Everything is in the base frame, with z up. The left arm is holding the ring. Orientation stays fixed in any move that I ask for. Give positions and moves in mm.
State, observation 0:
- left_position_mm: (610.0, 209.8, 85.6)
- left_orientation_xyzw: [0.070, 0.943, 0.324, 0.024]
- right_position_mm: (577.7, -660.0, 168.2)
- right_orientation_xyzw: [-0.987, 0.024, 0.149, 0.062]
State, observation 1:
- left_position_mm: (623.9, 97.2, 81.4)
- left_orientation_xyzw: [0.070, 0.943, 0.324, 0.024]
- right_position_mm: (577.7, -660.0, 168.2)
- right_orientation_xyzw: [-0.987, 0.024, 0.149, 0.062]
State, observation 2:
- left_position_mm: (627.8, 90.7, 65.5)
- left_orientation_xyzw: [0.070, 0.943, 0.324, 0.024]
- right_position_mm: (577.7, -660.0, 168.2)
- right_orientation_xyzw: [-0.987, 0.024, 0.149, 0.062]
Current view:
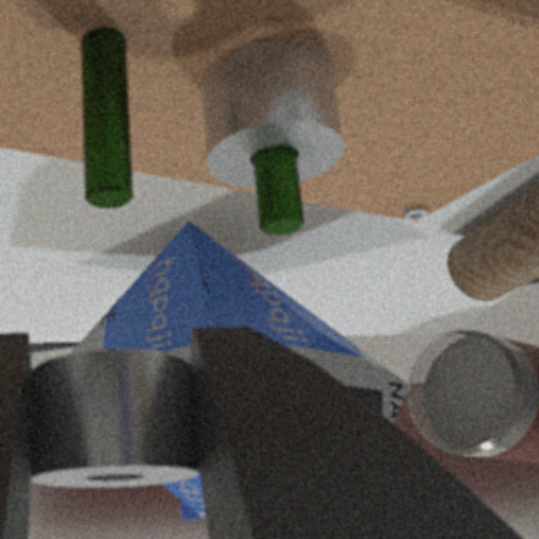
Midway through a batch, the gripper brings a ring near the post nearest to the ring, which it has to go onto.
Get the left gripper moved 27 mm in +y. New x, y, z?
(627.8, 117.7, 65.5)
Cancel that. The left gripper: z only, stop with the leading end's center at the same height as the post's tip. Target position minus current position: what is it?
(0.0, 0.0, -21.5)
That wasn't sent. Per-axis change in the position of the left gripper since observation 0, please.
(17.8, -119.1, -20.1)
